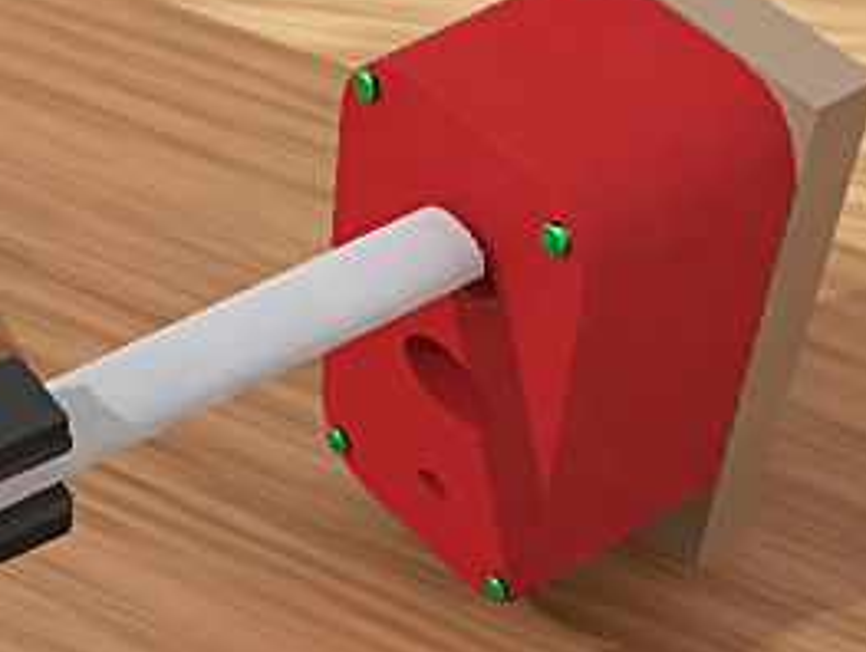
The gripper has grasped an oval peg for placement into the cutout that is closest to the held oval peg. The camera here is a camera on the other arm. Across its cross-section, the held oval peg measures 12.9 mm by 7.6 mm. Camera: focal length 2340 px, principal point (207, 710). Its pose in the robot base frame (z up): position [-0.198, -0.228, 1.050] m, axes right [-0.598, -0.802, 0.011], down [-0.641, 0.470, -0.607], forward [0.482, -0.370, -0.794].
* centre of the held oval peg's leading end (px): (455, 240)
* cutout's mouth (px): (461, 265)
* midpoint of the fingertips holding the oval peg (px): (49, 442)
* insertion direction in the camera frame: [0.80, -0.47, 0.37]
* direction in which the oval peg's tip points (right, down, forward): [0.81, -0.44, 0.39]
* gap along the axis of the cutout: 1.8 mm
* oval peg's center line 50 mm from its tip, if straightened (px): (139, 404)
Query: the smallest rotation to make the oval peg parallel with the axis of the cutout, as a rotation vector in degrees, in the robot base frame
[-2, 0, 1]
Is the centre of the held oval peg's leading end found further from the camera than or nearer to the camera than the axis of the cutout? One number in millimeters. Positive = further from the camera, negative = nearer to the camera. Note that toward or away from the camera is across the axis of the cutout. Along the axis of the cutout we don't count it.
-4.1
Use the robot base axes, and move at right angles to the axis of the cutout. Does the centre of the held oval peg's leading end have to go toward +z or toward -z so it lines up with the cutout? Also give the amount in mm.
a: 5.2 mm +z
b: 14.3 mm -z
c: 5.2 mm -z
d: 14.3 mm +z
c
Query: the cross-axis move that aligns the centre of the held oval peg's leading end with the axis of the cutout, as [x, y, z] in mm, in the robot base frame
[0.1, 0.0, -5.2]
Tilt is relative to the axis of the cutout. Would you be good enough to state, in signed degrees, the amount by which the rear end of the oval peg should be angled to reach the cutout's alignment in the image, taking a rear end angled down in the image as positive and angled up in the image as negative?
+2°
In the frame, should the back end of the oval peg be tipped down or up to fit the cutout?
down
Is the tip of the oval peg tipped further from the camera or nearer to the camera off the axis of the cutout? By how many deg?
further, 1 deg
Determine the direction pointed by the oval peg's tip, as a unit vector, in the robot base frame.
[-0.01, -1.00, -0.03]
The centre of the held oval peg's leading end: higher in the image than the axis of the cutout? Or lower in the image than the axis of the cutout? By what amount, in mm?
higher, 3.2 mm
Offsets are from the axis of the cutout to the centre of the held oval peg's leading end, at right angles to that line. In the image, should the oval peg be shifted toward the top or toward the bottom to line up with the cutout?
Toward the bottom
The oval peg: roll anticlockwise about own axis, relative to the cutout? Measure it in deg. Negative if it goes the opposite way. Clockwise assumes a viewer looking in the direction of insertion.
-1
